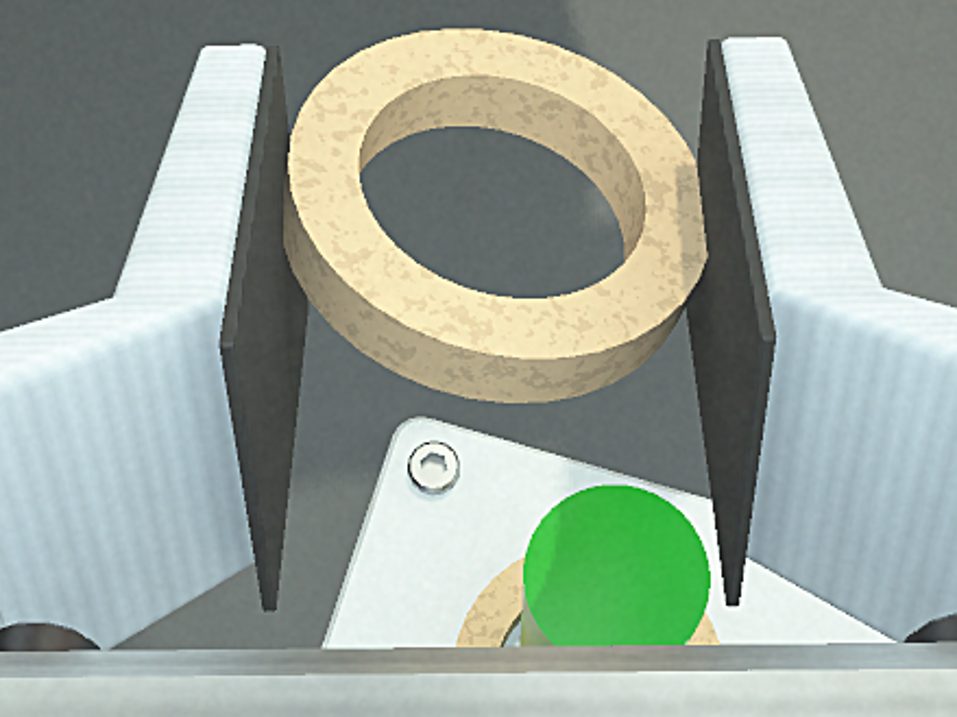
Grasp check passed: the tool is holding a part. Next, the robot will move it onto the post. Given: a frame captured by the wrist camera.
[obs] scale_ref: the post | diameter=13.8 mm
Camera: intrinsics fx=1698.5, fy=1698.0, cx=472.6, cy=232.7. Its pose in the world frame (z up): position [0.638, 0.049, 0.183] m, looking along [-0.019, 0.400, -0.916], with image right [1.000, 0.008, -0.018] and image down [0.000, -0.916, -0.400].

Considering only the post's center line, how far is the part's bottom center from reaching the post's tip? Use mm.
Hard to tell when looking along the axis: probably 14 to 28 mm. A look from the side would settle it.
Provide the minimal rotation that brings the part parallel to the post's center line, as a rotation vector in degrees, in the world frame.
[16, -13, 0]
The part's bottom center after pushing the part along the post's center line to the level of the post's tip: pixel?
[490, 356]
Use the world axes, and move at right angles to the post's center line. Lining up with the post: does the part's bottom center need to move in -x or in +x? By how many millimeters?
9.4 mm +x
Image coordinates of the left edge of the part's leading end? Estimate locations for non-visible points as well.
[282, 186]
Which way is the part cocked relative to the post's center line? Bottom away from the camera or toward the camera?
Toward
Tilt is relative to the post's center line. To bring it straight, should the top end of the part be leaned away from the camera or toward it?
Lean it 18 degrees toward the camera.
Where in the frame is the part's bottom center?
[487, 230]
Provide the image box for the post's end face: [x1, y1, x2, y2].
[523, 485, 709, 670]
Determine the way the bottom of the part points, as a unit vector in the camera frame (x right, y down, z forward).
[-0.20, 0.63, 0.75]
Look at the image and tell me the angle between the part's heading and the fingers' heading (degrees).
81
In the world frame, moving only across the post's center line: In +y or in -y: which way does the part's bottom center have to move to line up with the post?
-y
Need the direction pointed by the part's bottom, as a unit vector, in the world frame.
[-0.22, -0.28, -0.94]
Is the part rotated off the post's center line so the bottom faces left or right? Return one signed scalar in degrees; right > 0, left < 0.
-11
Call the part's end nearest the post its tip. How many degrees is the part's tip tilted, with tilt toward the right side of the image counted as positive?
-11°
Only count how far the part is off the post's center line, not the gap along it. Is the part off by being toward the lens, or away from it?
Away from the lens, 16.0 mm.
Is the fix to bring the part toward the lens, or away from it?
Toward the lens, 16.0 mm.
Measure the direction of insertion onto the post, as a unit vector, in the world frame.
[0.00, 0.00, -1.00]
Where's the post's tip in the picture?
[616, 575]
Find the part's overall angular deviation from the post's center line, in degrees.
21
